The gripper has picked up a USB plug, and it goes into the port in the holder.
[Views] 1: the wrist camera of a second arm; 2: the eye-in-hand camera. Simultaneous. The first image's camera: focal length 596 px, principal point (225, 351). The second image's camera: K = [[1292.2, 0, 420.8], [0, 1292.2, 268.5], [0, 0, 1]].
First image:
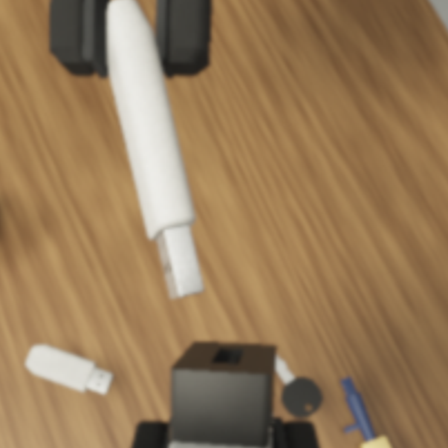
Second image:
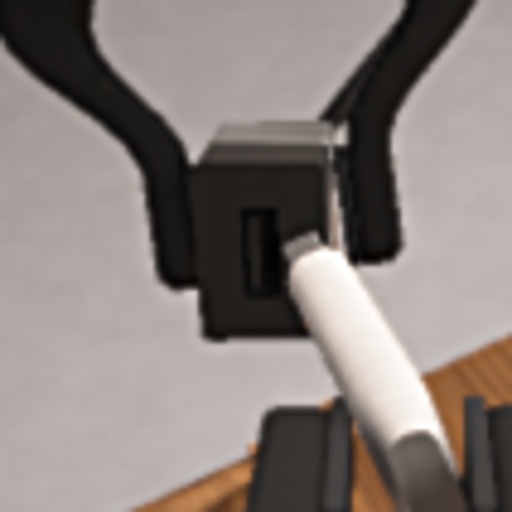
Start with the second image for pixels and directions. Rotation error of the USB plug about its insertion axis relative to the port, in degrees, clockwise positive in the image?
-21.1
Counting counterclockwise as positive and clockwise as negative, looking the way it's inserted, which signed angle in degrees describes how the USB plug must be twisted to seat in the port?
-21.1°
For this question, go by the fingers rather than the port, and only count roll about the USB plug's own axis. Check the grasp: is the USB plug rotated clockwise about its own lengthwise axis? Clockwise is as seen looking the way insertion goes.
No
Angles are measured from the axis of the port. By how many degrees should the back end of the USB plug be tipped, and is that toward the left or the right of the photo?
16.0°, toward the left.
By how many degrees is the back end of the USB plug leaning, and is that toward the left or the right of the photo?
16.0°, toward the right.
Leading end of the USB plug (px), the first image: (187, 295)
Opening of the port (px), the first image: (228, 355)
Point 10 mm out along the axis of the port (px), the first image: (230, 302)
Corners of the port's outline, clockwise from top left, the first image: (219, 348), (244, 349), (238, 364), (210, 362)
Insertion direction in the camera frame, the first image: [-0.03, 0.98, 0.22]
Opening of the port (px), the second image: (260, 253)
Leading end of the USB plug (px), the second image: (316, 278)
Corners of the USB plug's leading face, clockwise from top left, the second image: (281, 246), (314, 230), (350, 310), (317, 325)
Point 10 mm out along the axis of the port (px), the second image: (252, 276)
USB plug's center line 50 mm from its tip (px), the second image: (428, 484)
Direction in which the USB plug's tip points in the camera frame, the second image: [-0.27, -0.36, 0.89]
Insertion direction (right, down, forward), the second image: [-0.01, -0.29, 0.96]
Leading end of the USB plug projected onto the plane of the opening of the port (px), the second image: (321, 253)
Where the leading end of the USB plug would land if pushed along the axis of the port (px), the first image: (186, 353)
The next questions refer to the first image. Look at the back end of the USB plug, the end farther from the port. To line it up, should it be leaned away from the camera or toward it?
Toward it
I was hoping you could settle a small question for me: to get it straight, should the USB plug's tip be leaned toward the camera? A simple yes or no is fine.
No
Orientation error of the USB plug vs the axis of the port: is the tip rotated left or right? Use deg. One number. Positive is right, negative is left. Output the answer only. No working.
14.3
